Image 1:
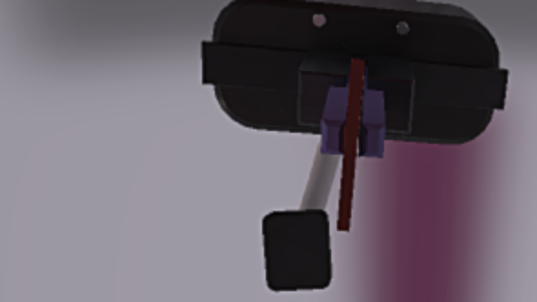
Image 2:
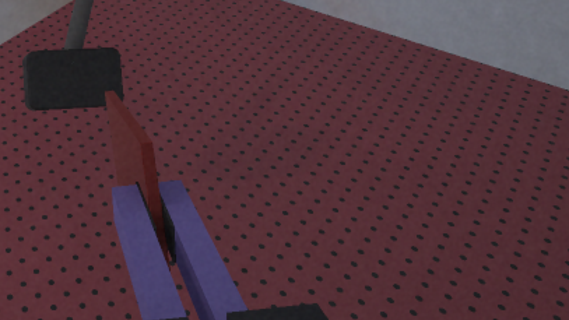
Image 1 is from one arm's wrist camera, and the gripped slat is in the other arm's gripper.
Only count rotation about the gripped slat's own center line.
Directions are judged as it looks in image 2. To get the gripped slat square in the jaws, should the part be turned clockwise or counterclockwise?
Clockwise
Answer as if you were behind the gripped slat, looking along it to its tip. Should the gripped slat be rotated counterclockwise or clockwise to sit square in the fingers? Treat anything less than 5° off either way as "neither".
neither
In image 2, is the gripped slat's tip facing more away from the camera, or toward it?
Away
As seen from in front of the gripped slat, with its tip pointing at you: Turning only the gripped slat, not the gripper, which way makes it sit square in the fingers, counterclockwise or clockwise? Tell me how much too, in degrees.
2° counterclockwise
